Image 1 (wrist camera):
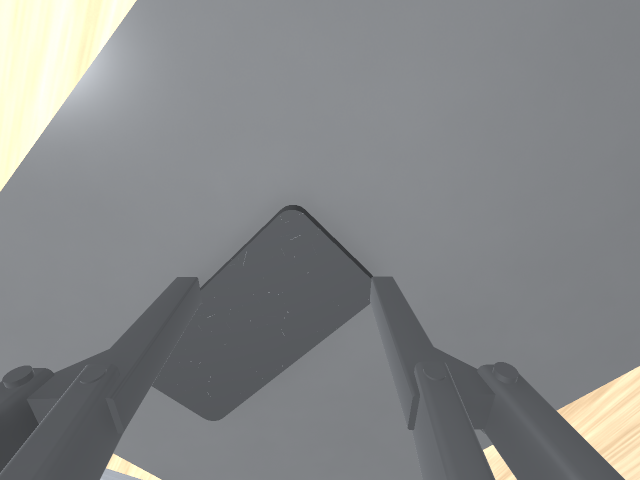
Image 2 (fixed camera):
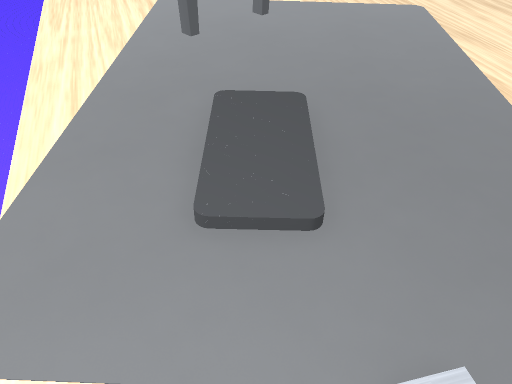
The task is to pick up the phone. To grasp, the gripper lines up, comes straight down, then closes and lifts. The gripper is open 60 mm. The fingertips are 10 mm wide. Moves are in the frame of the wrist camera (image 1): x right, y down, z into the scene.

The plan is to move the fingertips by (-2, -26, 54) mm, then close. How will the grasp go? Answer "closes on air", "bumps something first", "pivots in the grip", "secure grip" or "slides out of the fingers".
slides out of the fingers

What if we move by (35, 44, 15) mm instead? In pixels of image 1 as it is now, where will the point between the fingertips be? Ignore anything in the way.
(378, 394)

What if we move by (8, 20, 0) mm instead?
(307, 346)

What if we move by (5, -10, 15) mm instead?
(303, 257)

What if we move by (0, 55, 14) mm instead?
(289, 422)

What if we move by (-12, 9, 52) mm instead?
(273, 291)

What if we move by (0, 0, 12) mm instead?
(289, 284)

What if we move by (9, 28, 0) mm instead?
(310, 369)

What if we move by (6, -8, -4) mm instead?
(302, 268)
